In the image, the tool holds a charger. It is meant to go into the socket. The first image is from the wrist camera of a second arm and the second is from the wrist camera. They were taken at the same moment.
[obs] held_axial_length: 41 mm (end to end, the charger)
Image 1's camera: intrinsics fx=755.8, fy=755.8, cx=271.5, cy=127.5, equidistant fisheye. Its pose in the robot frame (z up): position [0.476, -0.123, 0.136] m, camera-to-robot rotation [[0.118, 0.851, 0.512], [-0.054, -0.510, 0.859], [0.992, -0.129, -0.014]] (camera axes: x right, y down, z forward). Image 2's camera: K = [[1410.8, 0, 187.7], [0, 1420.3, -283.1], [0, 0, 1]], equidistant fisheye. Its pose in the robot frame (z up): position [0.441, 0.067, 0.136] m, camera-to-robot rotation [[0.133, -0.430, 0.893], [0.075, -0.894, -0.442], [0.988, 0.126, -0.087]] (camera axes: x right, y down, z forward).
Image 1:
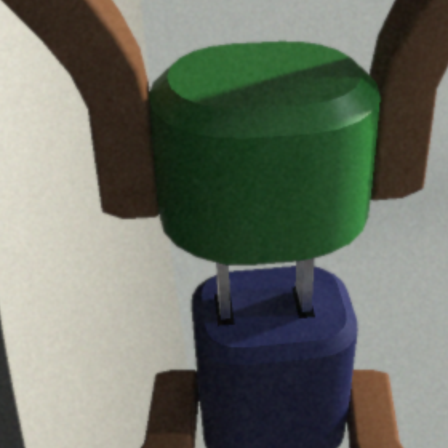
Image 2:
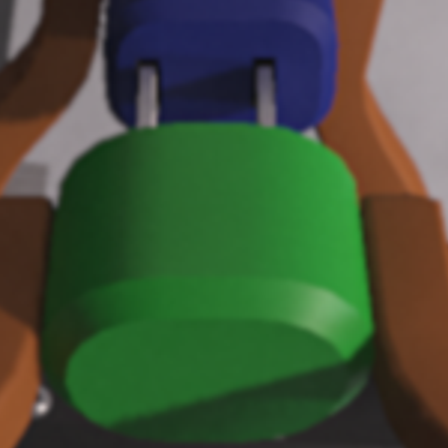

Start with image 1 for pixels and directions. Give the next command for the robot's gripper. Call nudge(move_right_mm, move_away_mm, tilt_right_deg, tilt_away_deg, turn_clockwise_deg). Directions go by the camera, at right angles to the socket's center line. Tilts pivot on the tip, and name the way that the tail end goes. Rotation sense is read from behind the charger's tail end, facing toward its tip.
nudge(0.0, 0.0, 0, 0, 0)
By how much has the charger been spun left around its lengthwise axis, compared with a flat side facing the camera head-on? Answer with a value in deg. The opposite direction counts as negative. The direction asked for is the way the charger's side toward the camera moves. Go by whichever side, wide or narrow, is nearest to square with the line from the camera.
-8
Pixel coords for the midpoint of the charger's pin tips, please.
(263, 303)
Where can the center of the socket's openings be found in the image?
(263, 305)
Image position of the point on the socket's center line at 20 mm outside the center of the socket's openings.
(264, 205)
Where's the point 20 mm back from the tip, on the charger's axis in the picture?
(264, 202)
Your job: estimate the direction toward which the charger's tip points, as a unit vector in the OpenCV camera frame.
[-0.01, 0.86, 0.51]
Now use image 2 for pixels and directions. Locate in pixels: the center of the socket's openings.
(206, 83)
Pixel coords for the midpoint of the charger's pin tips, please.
(206, 86)
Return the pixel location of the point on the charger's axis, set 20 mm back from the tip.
(206, 218)
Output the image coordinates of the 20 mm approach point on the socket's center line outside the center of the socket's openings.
(206, 214)
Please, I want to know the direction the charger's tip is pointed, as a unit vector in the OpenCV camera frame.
[0.01, -0.44, 0.90]
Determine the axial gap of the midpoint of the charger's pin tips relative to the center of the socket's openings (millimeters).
1 mm
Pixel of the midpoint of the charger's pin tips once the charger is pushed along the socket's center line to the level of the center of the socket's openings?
(206, 83)
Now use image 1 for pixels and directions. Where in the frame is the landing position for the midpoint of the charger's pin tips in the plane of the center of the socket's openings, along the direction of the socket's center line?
(263, 305)
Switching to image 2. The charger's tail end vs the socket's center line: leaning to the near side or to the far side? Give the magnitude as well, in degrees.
0°
